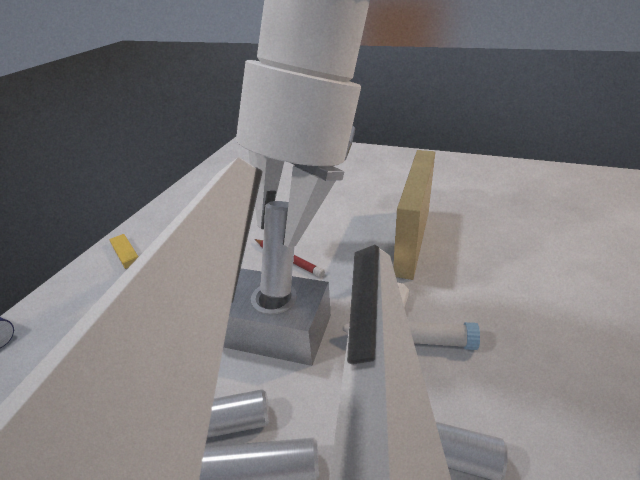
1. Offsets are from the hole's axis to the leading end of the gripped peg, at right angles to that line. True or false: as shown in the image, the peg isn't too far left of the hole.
True
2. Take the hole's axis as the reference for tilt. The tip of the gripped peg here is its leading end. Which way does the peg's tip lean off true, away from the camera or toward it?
Toward
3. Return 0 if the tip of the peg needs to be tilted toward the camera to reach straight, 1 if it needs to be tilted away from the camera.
1
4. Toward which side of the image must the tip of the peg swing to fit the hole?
Right
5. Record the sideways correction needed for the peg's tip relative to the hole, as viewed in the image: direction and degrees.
Right, 12°
